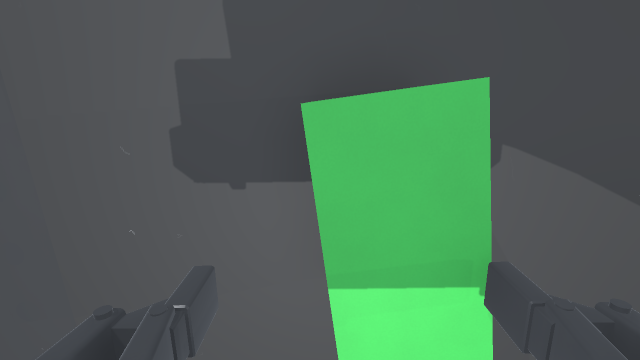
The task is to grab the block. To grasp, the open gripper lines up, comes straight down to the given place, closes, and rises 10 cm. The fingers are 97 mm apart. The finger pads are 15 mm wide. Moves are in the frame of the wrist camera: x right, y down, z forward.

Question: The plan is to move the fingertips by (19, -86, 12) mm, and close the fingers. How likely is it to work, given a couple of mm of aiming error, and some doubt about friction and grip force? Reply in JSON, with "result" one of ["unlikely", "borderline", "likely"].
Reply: {"result": "unlikely"}

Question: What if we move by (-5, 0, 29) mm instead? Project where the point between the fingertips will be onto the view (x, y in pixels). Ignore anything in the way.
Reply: (332, 264)

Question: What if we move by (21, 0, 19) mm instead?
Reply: (396, 271)

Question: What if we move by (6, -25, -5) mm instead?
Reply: (369, 216)

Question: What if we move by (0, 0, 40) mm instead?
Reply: (343, 258)
